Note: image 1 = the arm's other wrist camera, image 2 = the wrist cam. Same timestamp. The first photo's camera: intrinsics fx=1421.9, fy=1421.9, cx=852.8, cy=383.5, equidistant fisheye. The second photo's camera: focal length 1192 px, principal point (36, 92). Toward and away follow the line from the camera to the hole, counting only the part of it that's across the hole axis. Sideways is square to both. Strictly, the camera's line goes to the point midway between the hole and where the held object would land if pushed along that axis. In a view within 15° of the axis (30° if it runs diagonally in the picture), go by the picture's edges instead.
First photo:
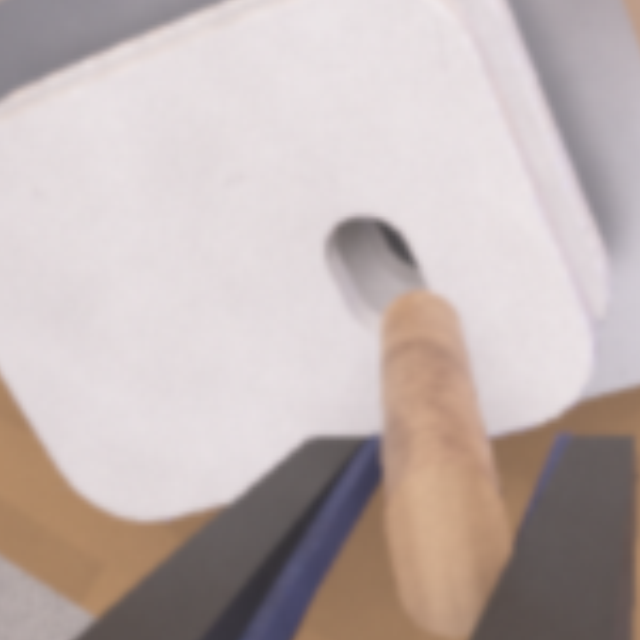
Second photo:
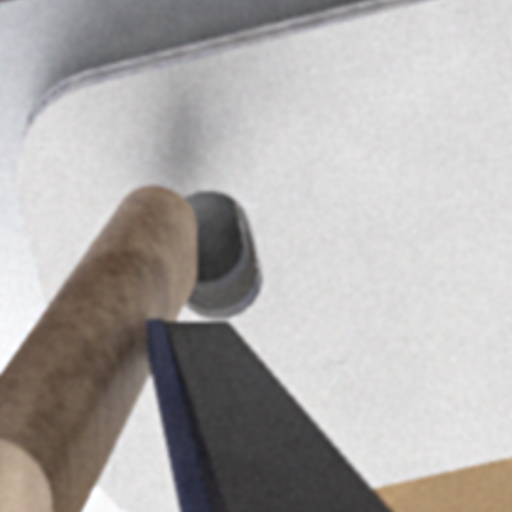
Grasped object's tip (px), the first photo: (424, 355)
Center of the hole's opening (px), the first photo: (378, 278)
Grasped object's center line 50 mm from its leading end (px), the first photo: (446, 519)
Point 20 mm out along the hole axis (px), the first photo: (335, 357)
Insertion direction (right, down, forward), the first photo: [-0.02, -0.54, 0.84]
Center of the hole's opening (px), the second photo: (213, 255)
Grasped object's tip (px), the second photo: (156, 245)
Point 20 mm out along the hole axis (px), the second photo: (231, 294)
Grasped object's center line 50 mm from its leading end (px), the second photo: (24, 469)
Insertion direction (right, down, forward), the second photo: [0.03, -0.11, 0.99]
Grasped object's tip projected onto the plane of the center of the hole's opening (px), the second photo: (150, 224)
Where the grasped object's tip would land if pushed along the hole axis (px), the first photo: (447, 304)
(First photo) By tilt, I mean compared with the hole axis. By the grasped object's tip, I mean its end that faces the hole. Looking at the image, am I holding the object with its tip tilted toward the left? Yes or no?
Yes
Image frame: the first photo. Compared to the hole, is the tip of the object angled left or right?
Left.
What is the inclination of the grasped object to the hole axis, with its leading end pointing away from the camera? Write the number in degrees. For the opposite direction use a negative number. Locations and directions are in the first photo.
20.0
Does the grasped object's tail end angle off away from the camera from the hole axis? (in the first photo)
No
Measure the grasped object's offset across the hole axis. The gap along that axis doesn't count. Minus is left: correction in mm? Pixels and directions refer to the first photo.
-9.9 mm
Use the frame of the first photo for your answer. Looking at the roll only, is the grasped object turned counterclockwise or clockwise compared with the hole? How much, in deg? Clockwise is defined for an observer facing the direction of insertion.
Clockwise, 14.4°
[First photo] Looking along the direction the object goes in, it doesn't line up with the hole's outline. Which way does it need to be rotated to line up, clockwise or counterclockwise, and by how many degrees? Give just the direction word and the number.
counterclockwise 14.4
